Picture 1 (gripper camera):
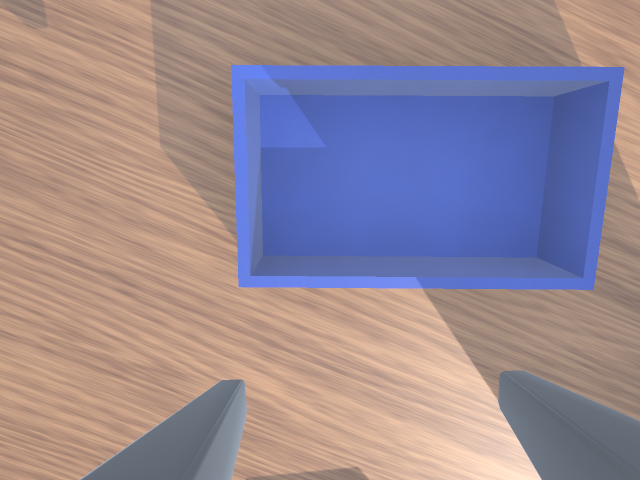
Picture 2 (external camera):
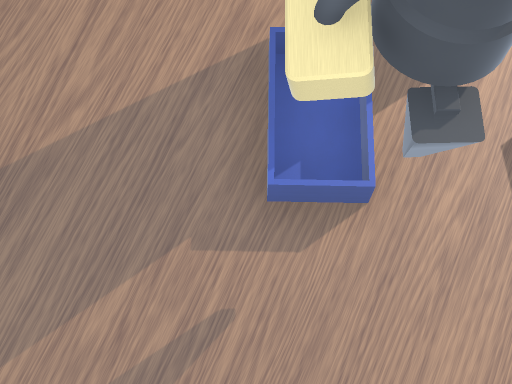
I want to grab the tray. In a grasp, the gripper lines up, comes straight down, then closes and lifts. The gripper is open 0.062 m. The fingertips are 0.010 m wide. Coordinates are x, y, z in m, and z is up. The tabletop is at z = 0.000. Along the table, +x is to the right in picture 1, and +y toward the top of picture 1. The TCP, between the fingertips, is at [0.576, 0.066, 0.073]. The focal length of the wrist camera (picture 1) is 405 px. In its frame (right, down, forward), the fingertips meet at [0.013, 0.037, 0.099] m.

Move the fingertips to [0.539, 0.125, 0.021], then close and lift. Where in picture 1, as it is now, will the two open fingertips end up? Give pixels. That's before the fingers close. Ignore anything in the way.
[161, 154] and [340, 147]

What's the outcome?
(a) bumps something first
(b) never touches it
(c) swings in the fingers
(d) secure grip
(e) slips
d
